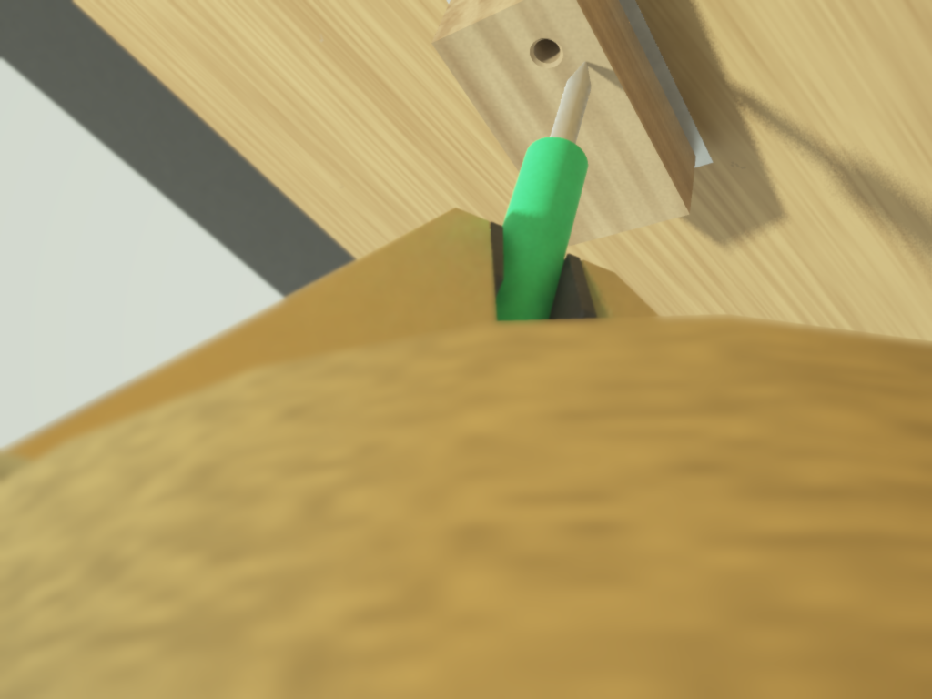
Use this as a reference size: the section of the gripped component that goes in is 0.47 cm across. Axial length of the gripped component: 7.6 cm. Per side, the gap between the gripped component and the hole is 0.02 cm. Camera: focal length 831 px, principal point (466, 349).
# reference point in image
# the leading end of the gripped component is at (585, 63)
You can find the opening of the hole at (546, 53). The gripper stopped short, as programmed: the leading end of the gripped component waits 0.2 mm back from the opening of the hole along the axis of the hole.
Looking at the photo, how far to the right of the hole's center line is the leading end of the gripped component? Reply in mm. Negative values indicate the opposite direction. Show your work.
Leading end at (585, 63), hole at (546, 53)
Gap along the axis ≈ 0.2 mm
Pushed straight in, it lands at (585, 62)
Its miss has a component of 40.3 px to the right
Scale that way ≈ 5.26 px/mm
Offset = 40.3 / 5.26 = 7.7 mm
Answer: 7.7
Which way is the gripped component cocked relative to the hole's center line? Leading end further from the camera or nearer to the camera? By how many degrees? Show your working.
Leading end at (585, 63)
50 mm back along its center line: (528, 258)
If it were straight, that would be at (537, 252)
The difference has a component of 8.4 px further from the camera
At about 4.36 px/mm, that's 8.4 / 4.36 = 1.9 mm
Its back end leans asin(1.9 / 50) = 2° that way, so its leading end points nearer to the camera
Answer: nearer, 2°
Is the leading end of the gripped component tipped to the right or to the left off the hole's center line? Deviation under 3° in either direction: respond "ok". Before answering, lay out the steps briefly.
Leading end at (585, 63)
50 mm back along its center line: (528, 258)
If it were straight, that would be at (537, 252)
The difference has a component of 7.0 px to the left
At about 6.41 px/mm, that's 7.0 / 6.41 = 1.1 mm
Its back end leans asin(1.1 / 50) = 1° that way, so its leading end points to the right
Answer: ok
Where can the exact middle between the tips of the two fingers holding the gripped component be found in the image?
(522, 267)
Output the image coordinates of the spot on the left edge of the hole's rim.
(533, 49)
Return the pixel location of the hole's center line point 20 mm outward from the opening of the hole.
(526, 119)
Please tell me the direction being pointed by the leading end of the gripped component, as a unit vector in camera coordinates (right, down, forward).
[0.26, -0.80, 0.54]
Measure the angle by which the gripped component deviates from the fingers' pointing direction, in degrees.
34°
